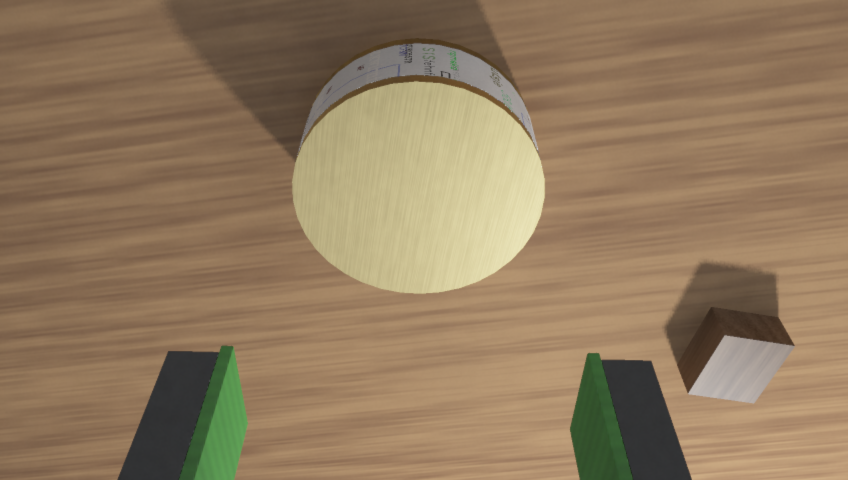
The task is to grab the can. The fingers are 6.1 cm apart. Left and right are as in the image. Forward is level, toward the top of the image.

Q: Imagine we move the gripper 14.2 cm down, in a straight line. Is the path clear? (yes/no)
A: no
